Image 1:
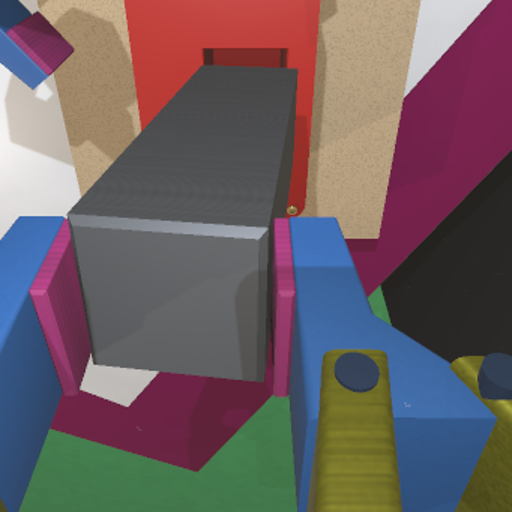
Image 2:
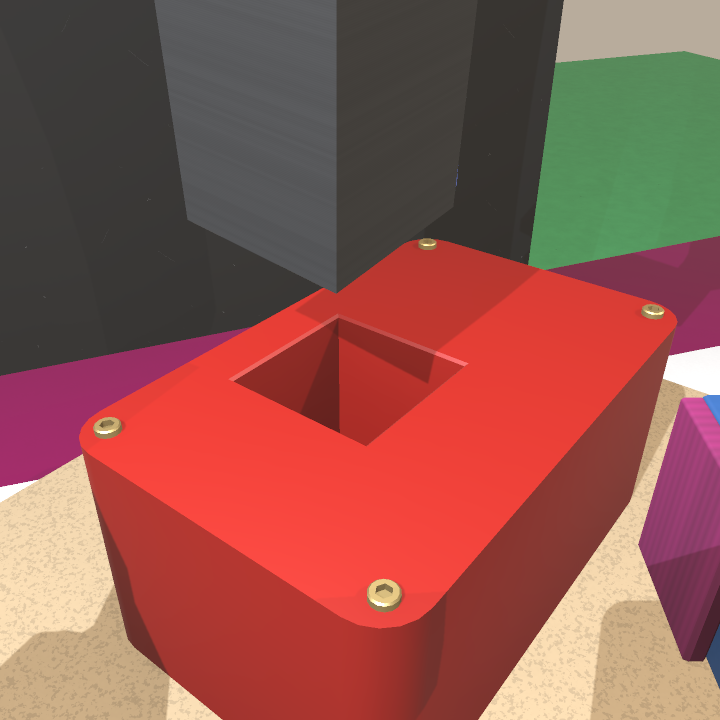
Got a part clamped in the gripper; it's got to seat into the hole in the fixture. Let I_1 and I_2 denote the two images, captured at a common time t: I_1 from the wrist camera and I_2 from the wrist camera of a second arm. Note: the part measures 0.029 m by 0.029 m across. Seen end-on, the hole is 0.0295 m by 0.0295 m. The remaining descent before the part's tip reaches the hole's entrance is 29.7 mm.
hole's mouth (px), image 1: (245, 89)
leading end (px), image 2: (322, 220)

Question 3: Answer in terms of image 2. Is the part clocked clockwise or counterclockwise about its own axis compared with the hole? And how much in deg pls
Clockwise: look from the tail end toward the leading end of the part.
0°
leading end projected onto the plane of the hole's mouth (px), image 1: (250, 76)
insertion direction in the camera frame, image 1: [0.01, -0.57, 0.82]
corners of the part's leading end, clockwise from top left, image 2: (199, 226), (313, 161), (441, 214), (335, 293)

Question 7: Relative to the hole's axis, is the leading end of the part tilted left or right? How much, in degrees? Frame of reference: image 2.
left, 1°

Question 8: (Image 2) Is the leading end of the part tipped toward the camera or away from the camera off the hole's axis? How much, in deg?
away, 10°

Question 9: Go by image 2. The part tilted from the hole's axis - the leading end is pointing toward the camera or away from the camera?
away
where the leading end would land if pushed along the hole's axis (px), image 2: (326, 379)
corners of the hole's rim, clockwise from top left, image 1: (203, 49), (287, 49), (284, 125), (207, 125)
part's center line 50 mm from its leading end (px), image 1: (222, 178)
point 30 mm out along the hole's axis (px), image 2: (350, 211)
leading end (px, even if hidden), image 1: (249, 112)
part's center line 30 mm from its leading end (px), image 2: (320, 18)
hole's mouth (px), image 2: (350, 371)

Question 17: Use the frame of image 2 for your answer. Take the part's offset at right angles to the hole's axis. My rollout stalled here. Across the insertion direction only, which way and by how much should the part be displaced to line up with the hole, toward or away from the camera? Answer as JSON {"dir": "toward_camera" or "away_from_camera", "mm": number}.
{"dir": "away_from_camera", "mm": 2.6}

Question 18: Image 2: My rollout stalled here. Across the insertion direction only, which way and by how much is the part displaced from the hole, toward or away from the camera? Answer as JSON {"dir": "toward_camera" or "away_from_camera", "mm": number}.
{"dir": "toward_camera", "mm": 2.6}
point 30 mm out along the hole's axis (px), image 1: (244, 126)

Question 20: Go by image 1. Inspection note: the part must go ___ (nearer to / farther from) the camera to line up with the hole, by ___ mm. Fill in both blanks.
Farther from, 4.8 mm

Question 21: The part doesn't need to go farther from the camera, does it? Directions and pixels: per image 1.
Yes, it does.
